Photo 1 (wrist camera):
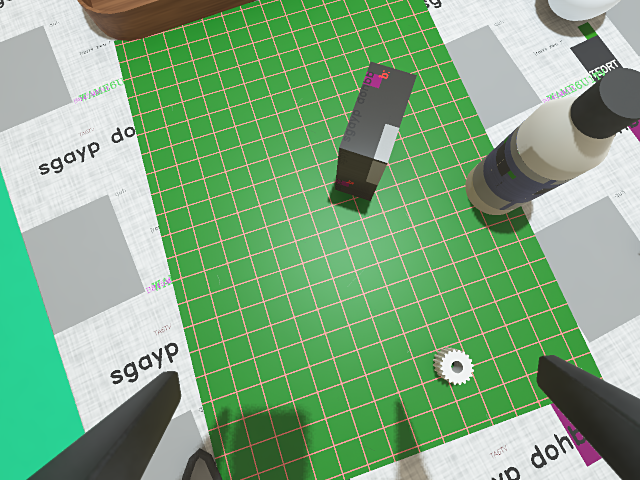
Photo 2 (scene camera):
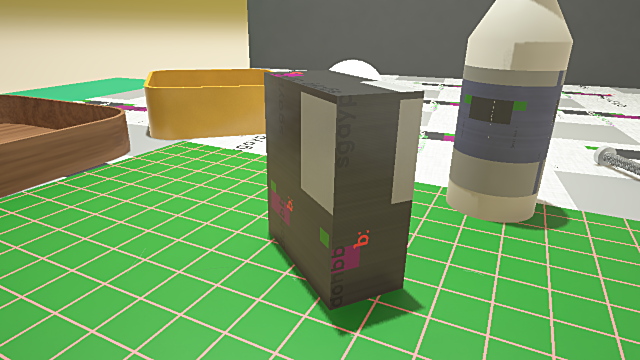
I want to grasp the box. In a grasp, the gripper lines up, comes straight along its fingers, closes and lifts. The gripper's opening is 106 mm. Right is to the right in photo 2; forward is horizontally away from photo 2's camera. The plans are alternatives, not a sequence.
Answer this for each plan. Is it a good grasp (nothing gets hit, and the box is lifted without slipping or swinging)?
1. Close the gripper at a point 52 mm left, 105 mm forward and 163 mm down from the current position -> No
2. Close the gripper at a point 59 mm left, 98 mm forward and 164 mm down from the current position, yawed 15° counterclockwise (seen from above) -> No
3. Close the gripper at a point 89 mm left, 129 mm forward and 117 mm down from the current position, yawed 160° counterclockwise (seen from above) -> Yes
